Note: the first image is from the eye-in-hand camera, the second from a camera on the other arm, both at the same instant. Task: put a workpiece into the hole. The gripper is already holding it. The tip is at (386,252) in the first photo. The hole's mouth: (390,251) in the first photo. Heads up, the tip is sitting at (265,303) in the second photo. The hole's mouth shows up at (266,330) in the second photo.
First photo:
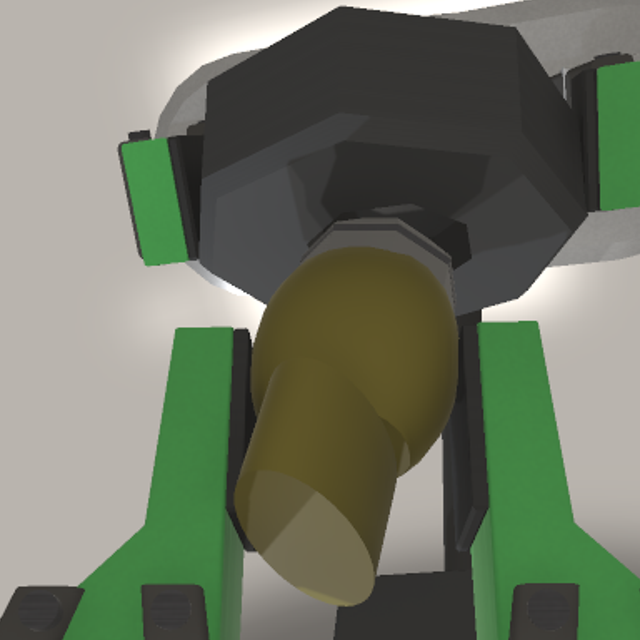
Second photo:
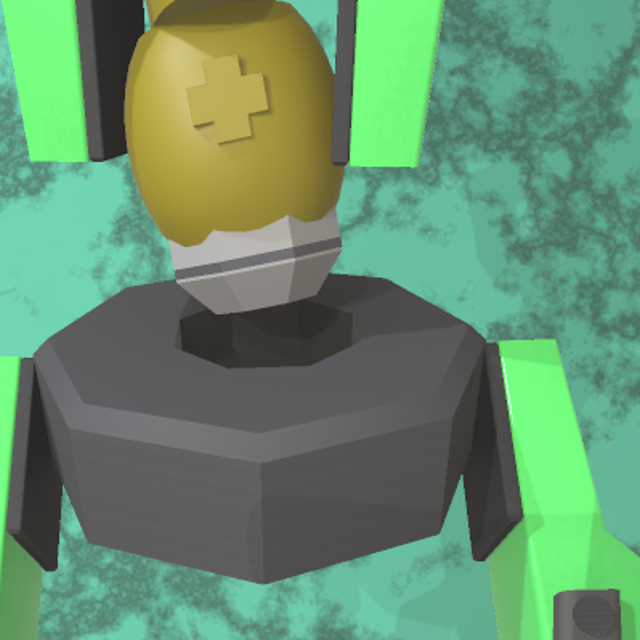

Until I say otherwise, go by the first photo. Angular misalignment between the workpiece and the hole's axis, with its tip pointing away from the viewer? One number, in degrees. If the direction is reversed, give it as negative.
14
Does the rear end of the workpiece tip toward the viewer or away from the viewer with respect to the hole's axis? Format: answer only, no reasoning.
Toward
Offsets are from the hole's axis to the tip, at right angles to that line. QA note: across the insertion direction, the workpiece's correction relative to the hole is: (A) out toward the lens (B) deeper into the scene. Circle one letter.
B
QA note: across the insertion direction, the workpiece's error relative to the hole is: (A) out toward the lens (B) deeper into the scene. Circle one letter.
A
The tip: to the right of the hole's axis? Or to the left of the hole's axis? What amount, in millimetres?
Left, 1 mm
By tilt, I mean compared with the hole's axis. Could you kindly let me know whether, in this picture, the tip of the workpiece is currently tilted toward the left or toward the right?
The tip is tilted toward the right.
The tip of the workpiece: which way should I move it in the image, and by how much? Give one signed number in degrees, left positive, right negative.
12°
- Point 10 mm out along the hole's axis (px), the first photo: (390,310)
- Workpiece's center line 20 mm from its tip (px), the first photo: (357,359)
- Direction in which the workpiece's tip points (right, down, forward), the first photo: [0.24, -0.85, 0.47]
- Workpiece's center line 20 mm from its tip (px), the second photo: (237,147)
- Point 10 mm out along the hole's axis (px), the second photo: (265,255)
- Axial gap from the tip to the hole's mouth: 2 mm
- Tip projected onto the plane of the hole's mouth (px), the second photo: (266,319)
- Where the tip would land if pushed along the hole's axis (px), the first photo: (386,238)
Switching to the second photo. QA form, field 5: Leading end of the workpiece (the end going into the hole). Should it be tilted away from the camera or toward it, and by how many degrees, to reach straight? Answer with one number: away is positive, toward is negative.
16°
